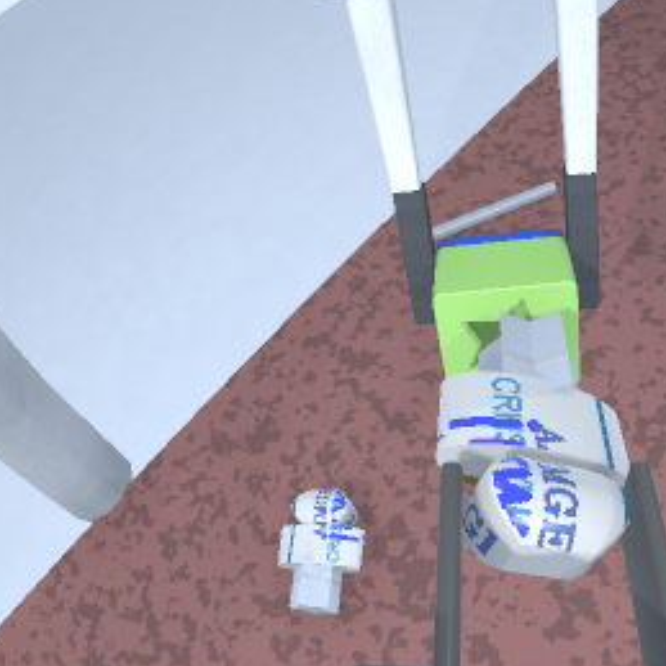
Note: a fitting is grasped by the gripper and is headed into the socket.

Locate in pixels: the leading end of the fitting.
(526, 341)
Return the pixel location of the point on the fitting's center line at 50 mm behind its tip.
(542, 503)
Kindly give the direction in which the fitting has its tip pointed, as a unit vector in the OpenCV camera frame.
[0.01, -0.56, 0.83]
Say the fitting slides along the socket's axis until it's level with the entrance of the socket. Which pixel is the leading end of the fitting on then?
(525, 332)
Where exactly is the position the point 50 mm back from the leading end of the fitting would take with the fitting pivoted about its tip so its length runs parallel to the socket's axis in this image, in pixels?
(542, 496)
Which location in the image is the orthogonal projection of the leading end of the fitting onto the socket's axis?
(510, 353)
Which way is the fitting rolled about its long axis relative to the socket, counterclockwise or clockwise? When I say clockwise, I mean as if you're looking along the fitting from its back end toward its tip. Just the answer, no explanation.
clockwise
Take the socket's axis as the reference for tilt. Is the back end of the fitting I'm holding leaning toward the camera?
No.
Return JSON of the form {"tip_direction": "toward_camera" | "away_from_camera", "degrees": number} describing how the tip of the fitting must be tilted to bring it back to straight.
{"tip_direction": "away_from_camera", "degrees": 3}
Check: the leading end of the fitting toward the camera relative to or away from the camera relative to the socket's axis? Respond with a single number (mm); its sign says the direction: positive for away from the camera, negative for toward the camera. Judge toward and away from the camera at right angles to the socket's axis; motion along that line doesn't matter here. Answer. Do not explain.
-3
